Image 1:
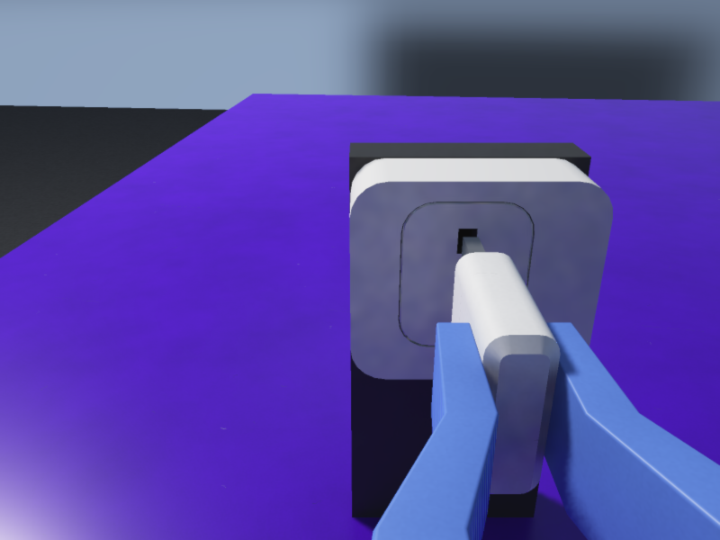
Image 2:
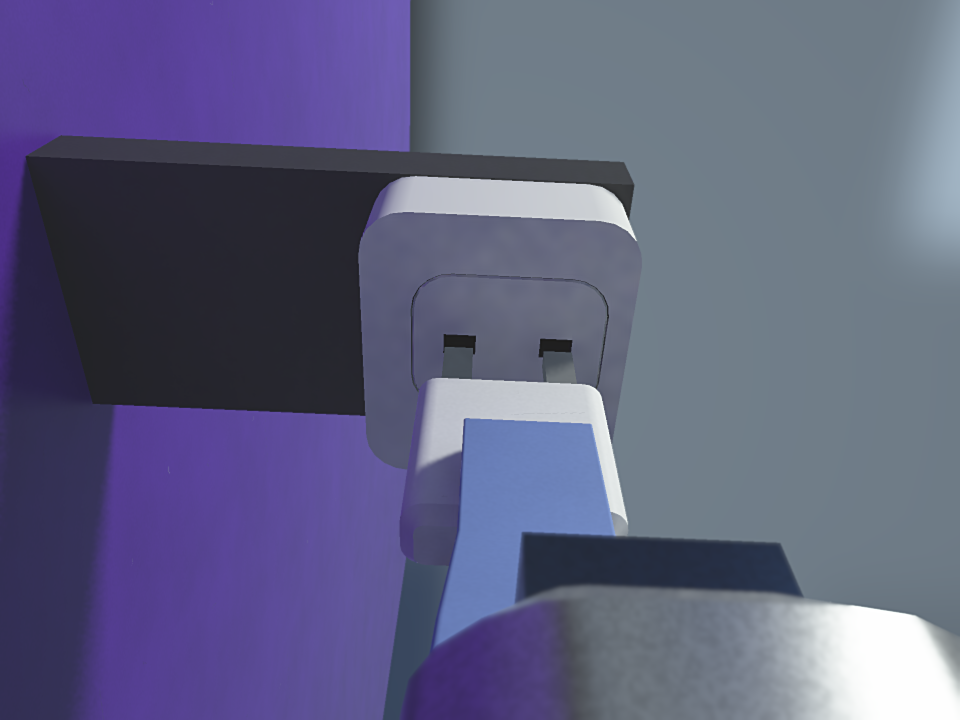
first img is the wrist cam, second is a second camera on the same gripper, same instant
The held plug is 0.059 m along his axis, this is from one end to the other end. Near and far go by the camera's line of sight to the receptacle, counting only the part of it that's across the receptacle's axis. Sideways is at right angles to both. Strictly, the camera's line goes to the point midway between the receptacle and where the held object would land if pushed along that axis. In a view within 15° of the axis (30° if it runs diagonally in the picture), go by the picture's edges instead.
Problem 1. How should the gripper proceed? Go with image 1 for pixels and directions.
It's lined up and straight, so slide it straight in.

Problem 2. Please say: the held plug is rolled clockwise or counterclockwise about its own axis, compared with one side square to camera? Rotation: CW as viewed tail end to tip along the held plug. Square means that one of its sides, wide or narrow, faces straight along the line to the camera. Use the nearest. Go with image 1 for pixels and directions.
clockwise
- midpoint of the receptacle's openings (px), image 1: (464, 278)
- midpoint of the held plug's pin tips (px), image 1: (466, 285)
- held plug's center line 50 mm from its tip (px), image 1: (506, 398)
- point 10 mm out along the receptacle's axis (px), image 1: (470, 295)
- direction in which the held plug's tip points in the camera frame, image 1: [0.00, -0.42, 0.91]
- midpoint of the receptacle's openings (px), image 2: (507, 346)
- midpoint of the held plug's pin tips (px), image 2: (507, 356)
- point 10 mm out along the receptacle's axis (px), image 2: (508, 370)
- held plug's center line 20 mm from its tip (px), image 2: (509, 407)
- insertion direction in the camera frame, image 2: [0.02, -0.53, 0.85]
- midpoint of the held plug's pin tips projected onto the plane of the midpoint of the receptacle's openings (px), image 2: (507, 346)
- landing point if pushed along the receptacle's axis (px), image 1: (464, 278)

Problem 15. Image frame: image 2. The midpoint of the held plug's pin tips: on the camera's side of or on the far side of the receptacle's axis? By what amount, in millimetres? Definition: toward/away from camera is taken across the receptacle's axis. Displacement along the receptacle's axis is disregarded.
0.0 mm
